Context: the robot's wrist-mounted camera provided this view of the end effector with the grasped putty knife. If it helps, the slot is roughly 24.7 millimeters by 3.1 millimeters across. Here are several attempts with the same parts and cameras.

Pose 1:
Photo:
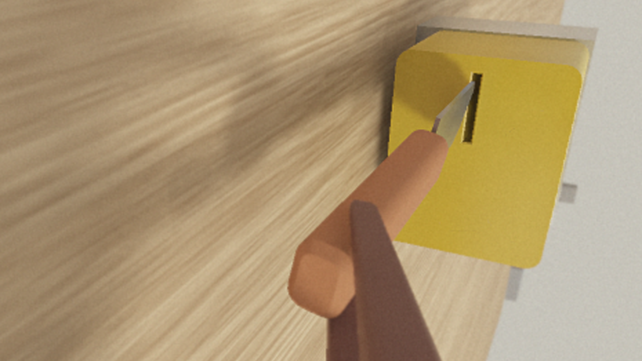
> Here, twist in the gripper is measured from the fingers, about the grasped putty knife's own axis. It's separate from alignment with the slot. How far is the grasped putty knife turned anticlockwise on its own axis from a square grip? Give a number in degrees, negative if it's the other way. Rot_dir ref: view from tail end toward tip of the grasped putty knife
0
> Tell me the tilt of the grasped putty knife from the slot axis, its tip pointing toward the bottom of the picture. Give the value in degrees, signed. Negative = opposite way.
0
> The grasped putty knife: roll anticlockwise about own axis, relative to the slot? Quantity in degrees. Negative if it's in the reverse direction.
-12
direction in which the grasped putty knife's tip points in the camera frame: [0.42, -0.42, 0.80]
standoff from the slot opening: 0 mm

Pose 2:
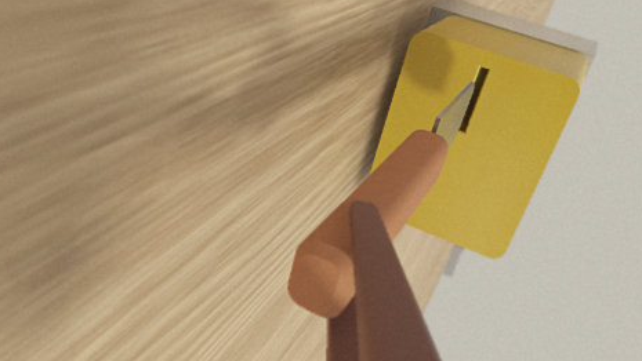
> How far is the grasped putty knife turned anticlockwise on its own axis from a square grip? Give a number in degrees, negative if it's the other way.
0
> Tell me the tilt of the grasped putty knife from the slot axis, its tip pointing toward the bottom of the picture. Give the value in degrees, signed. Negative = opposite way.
0
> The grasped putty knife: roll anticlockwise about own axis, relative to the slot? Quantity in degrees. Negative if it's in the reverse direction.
0
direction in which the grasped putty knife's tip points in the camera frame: [0.42, -0.42, 0.80]
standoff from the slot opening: 11 mm

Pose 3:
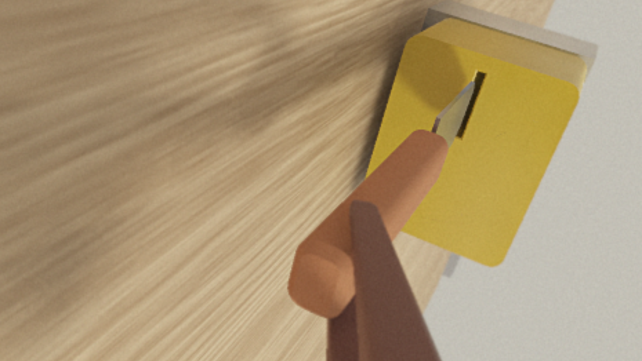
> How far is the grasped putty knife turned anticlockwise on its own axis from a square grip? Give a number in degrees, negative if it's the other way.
0
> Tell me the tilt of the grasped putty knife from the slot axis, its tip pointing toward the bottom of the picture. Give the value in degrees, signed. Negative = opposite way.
0
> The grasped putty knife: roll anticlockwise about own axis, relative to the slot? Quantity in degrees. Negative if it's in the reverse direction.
0
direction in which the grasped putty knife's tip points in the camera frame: [0.42, -0.42, 0.80]
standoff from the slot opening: 4 mm

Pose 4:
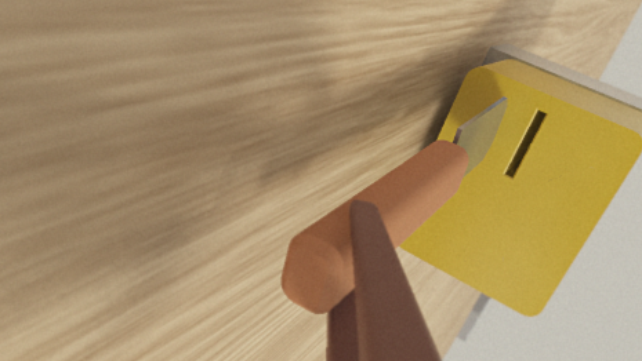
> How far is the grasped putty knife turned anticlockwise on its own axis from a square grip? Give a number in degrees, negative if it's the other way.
0
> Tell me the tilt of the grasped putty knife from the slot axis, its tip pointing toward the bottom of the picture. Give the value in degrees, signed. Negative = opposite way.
-4
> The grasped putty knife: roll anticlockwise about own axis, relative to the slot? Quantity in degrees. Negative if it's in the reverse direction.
4
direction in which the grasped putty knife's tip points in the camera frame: [0.52, -0.36, 0.78]
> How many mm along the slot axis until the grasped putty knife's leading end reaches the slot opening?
Unclear when looking along the axis: probably 0 to 8 mm. A side view would help.

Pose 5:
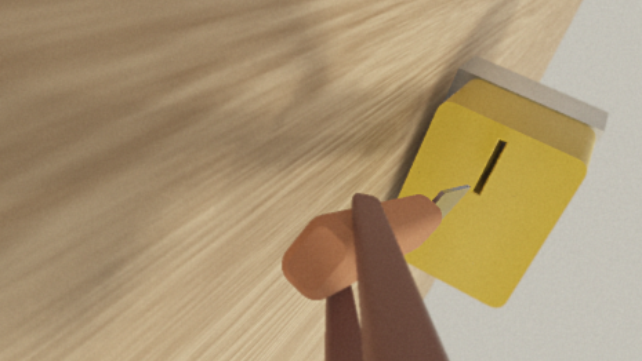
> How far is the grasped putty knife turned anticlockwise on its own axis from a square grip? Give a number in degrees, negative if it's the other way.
-18
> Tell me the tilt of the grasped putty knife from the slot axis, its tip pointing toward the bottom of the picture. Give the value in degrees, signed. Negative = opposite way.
17
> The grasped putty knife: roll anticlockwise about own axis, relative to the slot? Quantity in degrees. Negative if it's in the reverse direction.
-14
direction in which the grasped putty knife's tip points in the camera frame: [0.41, -0.13, 0.90]
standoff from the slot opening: 32 mm
